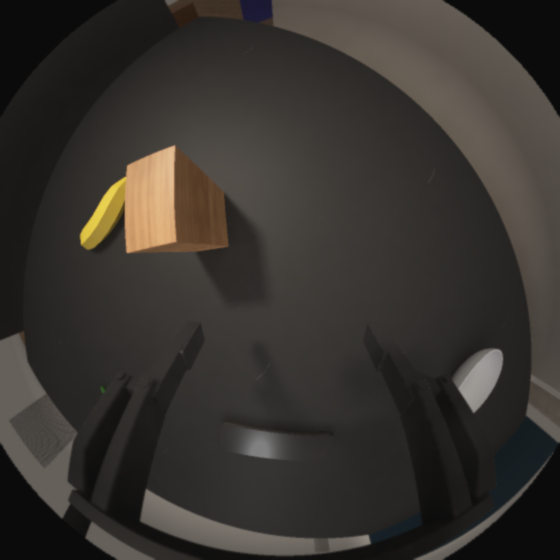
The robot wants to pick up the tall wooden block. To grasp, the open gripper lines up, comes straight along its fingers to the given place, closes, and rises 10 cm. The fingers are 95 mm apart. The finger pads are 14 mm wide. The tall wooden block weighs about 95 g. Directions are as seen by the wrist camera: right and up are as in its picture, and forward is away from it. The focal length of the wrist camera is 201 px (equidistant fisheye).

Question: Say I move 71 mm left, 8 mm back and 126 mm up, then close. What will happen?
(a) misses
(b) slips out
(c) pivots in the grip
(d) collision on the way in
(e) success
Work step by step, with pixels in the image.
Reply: Open fingertips: (128, 154) and (246, 127)
Their height above the table: 64 mm
Way in: clear.
Between the pads: nothing. They close 9 mm to the side of it.
Answer: a
